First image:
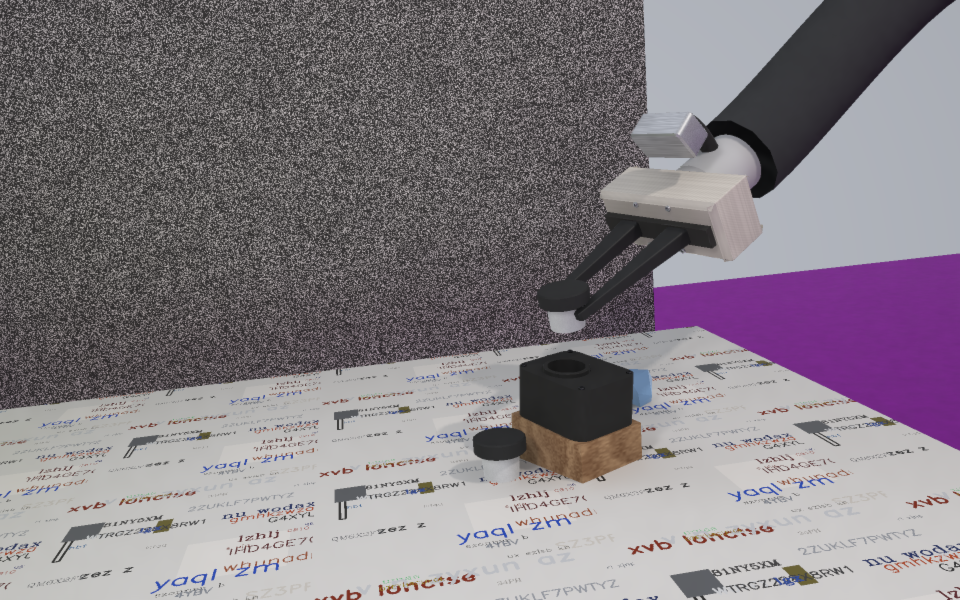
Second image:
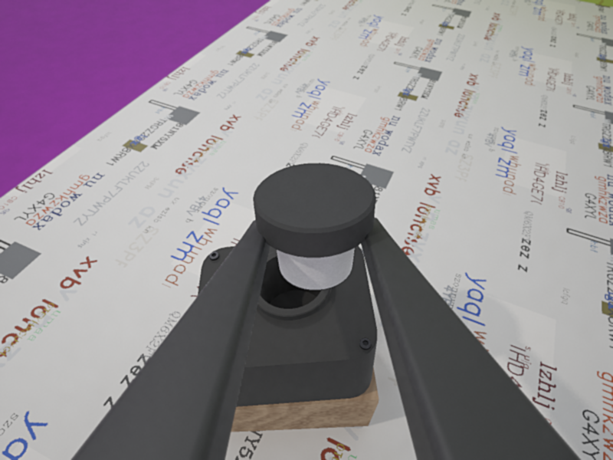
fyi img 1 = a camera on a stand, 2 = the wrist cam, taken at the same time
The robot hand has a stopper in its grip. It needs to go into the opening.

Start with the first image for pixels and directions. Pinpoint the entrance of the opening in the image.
[566, 365]
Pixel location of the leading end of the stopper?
[568, 326]
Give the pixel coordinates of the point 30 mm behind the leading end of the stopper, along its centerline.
[562, 288]
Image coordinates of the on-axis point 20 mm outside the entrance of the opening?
[566, 340]
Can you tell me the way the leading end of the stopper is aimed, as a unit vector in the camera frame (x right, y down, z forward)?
[0.17, 0.92, 0.34]
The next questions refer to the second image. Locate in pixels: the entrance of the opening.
[290, 279]
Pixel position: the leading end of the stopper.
[315, 263]
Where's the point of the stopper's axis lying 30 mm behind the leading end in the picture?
[314, 193]
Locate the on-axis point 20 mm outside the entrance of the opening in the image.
[285, 249]
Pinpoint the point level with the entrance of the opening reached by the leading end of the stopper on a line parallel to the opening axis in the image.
[318, 301]
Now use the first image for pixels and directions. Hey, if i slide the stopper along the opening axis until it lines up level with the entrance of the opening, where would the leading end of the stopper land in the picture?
[567, 358]
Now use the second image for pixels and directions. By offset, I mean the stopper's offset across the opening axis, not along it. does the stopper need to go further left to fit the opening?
yes
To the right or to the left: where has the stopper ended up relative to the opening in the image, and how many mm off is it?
To the right, 10.5 mm
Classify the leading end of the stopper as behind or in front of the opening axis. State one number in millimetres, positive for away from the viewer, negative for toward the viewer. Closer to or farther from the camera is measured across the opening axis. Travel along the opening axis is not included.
-12.3
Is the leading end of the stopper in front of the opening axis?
yes
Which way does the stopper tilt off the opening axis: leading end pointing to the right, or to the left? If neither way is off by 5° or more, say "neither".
neither
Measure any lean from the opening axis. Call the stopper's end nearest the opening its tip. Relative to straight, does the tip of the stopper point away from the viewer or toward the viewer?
toward
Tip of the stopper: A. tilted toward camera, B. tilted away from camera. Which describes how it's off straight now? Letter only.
A
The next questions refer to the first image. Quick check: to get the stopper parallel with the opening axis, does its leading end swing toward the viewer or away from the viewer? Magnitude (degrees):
toward, 5°
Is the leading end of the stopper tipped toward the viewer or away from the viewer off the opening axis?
away
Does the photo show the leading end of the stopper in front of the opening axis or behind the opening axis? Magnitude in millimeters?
behind, 16.2 mm
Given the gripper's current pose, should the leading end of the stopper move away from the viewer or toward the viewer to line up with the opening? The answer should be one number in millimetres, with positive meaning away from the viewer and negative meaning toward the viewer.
-16.2
